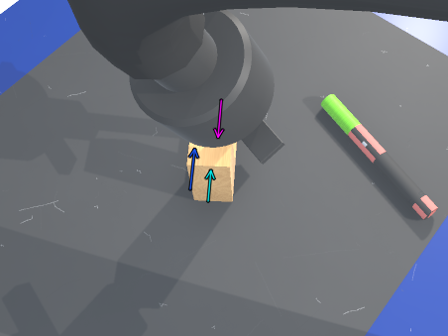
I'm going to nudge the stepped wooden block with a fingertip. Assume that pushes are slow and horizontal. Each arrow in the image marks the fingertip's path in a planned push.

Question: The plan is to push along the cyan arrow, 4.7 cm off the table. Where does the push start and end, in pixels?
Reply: From (208, 201) to (210, 170)

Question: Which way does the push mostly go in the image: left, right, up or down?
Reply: up

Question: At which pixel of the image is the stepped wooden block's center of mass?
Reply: (213, 161)

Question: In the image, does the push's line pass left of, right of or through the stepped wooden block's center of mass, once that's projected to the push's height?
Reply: Through it

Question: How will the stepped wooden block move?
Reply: It slides along with almost no turn.
